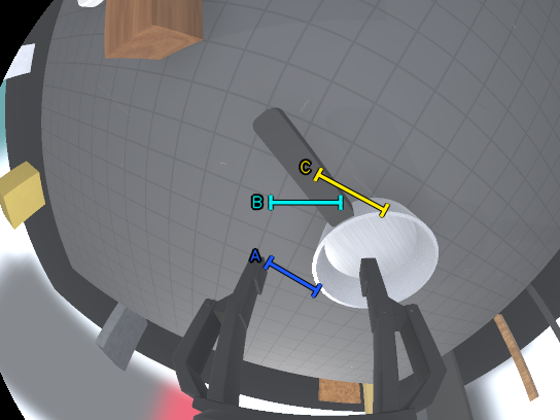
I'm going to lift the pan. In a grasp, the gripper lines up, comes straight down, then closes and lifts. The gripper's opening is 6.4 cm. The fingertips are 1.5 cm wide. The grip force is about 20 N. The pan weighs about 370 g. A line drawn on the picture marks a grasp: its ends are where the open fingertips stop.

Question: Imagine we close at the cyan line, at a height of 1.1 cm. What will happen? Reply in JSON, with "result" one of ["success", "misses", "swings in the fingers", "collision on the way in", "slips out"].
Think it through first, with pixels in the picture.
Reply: Open fingertips: (270, 202) and (340, 202)
Way in: a finger hits the pan at (342, 223).
Answer: {"result": "collision on the way in"}
